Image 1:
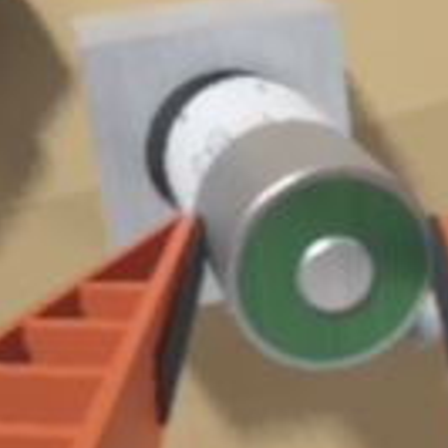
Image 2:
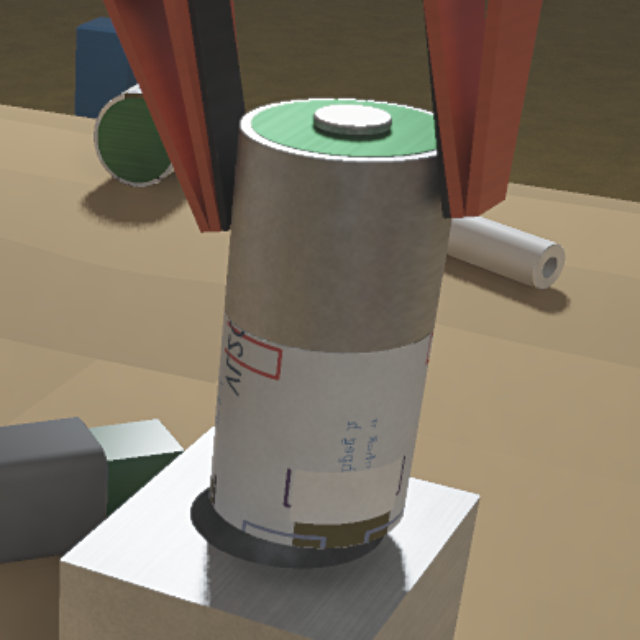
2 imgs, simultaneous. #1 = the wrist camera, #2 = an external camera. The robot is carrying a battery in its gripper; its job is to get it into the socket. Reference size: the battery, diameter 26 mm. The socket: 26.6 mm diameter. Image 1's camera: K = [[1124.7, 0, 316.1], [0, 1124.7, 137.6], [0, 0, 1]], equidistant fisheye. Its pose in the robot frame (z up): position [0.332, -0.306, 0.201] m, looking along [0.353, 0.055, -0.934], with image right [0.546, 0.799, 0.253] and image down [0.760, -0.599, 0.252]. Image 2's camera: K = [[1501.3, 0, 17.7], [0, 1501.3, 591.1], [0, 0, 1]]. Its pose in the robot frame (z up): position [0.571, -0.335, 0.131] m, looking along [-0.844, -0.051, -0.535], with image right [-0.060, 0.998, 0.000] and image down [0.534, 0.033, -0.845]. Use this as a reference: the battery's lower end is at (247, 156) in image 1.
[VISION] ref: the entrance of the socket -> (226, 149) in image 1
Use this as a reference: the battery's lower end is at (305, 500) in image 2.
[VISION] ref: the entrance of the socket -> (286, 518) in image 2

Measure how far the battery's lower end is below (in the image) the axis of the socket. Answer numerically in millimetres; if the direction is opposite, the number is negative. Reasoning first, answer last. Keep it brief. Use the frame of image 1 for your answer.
Tip at (247, 156), socket at (226, 149)
Gap along the axis ≈ 3.7 mm
Pushed straight in, it lands at (243, 150)
Its miss has a component of 1.7 px down in the image
Scale that way ≈ 5.97 px/mm
Offset = 1.7 / 5.97 = 0.3 mm
Final answer: 0.3
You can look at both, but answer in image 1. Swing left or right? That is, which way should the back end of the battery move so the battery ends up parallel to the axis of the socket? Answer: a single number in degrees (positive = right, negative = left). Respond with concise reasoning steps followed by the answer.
Tip at (247, 156)
50 mm back along its center line: (334, 272)
If it were straight, that would be at (331, 270)
The difference has a component of 2.9 px right
At about 8.27 px/mm, that's 2.9 / 8.27 = 0.4 mm
Its back end leans asin(0.4 / 50) = 0° that way
Final answer: 0
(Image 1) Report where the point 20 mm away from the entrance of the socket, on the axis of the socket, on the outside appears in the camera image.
(251, 186)
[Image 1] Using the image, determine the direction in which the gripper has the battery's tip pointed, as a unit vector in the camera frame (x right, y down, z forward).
[-0.26, -0.26, 0.93]
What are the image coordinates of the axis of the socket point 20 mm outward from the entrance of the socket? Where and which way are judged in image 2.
(301, 383)
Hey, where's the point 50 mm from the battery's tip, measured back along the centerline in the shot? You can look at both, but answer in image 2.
(351, 126)
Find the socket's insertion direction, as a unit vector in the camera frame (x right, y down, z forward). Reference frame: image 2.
[0.00, 0.85, 0.53]
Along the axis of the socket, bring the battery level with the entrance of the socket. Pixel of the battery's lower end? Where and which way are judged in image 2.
(302, 524)
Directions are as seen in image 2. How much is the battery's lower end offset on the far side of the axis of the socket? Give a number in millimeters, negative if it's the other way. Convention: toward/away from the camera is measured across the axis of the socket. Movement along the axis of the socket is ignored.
-1.4
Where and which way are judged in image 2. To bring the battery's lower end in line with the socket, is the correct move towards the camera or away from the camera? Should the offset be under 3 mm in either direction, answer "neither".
neither
